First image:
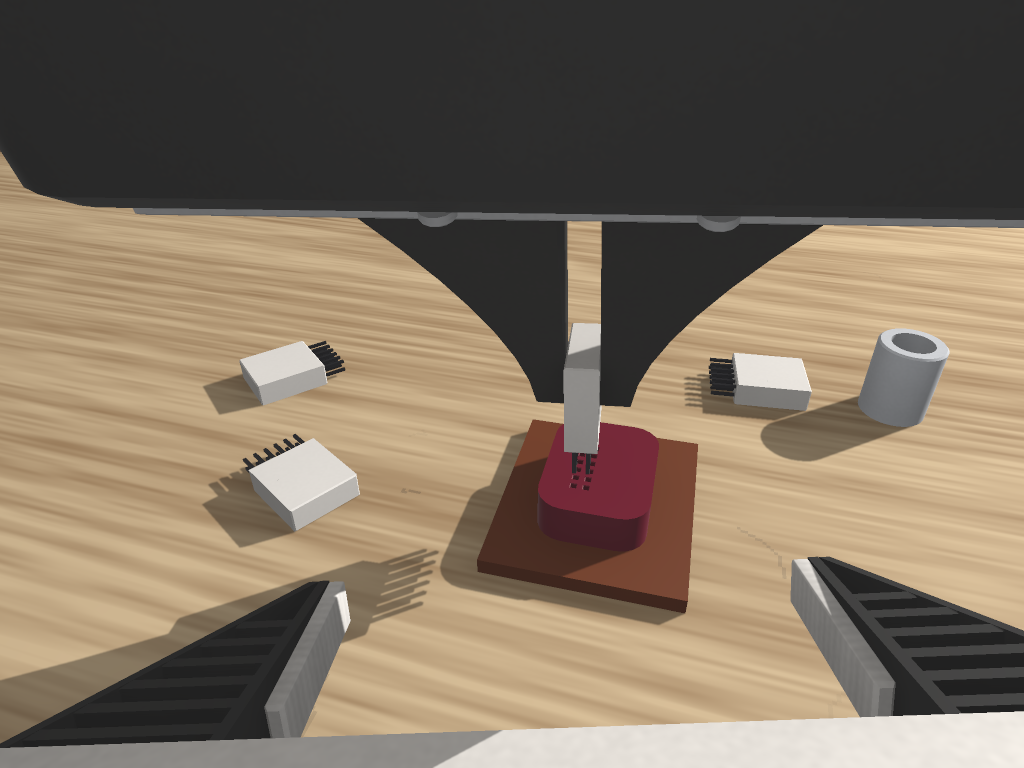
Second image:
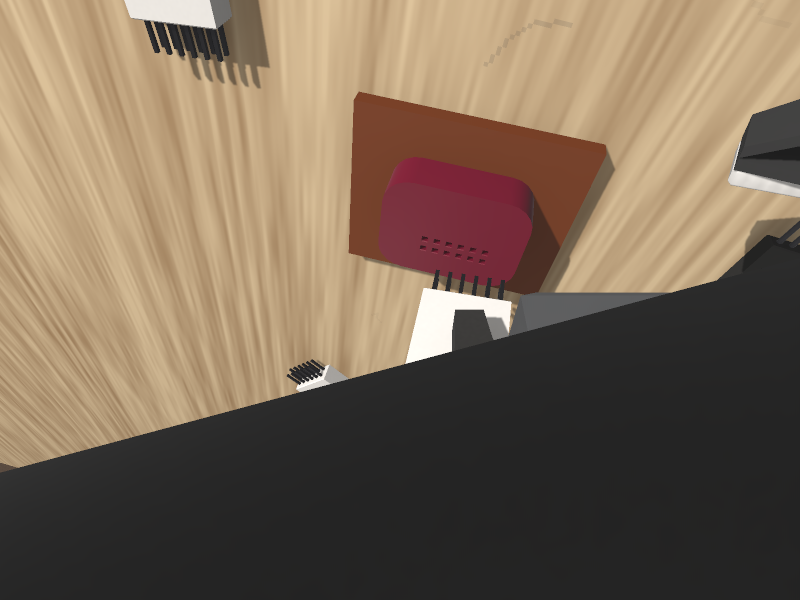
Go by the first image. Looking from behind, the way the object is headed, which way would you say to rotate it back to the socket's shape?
Clockwise.

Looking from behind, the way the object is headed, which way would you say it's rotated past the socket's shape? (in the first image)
Counterclockwise.

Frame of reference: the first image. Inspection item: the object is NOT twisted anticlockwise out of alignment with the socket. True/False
False

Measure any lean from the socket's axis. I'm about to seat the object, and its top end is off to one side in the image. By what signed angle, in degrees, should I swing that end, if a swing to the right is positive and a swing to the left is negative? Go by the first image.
2°

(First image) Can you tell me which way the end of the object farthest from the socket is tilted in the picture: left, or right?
Left

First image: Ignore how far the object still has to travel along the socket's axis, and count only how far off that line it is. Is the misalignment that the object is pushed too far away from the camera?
No

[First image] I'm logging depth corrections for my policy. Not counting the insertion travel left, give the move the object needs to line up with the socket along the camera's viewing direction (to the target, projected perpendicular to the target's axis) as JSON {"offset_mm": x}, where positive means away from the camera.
{"offset_mm": 4.2}

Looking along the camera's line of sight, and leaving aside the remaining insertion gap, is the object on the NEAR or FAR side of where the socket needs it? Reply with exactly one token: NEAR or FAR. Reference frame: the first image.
NEAR
